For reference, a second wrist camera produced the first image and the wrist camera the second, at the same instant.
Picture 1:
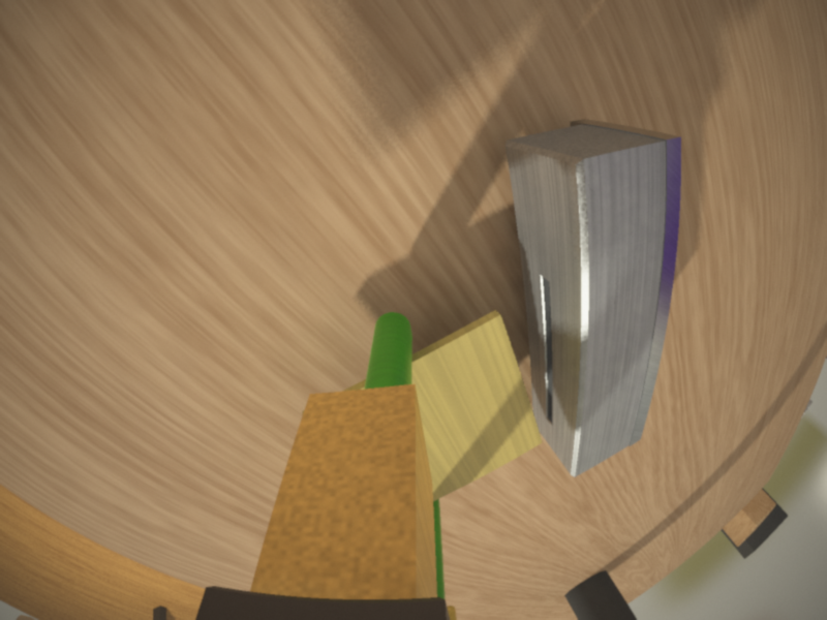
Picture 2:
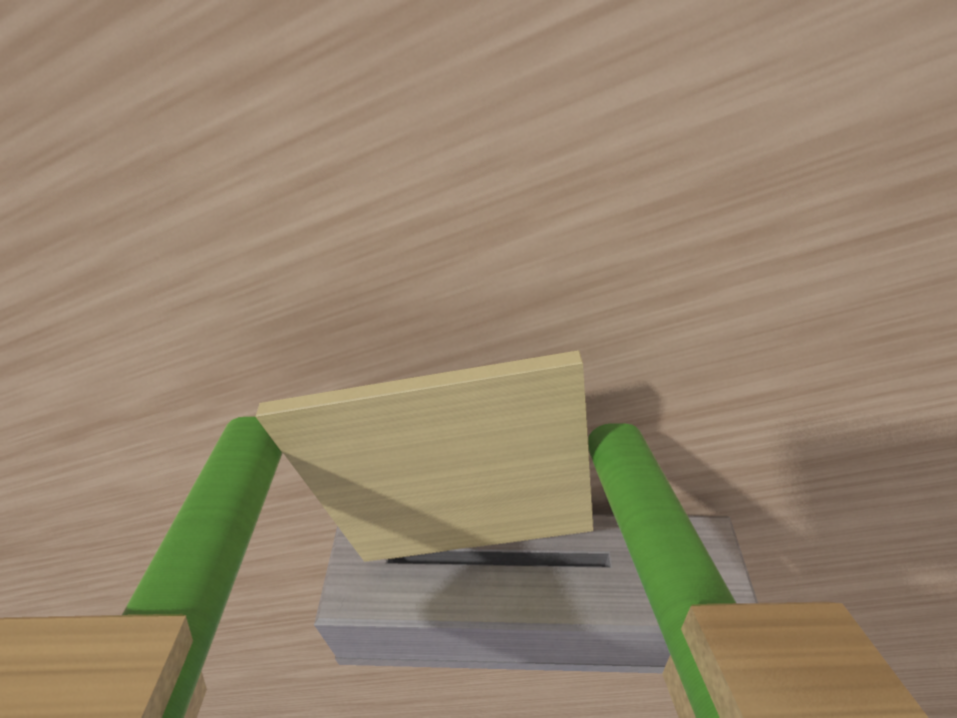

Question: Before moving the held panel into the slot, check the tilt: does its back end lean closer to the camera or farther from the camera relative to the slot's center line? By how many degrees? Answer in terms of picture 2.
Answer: 0°
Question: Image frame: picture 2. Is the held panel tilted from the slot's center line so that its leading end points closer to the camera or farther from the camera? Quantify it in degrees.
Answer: 0°
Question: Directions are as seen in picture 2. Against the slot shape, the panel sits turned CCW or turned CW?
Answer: CCW
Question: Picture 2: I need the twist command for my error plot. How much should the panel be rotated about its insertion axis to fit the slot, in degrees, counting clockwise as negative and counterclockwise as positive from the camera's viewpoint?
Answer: -5°
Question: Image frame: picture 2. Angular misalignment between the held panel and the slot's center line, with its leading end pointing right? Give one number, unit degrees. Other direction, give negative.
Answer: 9
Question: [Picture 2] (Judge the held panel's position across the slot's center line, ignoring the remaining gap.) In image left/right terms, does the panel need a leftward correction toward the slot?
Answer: No
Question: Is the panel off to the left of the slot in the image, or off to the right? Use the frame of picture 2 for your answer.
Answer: It's off to the left.
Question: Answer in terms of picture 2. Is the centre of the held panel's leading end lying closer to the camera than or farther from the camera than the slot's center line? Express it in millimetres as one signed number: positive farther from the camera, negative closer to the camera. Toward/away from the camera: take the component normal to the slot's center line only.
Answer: 0.2
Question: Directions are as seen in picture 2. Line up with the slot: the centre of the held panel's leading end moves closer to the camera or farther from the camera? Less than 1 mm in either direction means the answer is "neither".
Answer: neither
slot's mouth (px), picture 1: (548, 361)
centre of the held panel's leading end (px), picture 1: (523, 385)
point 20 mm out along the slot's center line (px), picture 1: (491, 386)
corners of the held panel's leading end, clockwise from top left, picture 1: (495, 309), (500, 314), (542, 442), (538, 436)
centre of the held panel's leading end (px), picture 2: (476, 541)
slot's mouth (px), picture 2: (498, 557)
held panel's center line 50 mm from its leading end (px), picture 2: (428, 418)
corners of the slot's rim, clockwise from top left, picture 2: (388, 549), (609, 552), (611, 566), (386, 562)
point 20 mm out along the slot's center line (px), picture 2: (497, 520)
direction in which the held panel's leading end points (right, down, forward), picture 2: [0.18, 0.70, 0.69]
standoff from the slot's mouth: 9.4 mm
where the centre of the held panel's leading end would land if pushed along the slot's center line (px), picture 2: (477, 557)
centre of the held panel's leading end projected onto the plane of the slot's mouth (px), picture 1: (549, 374)
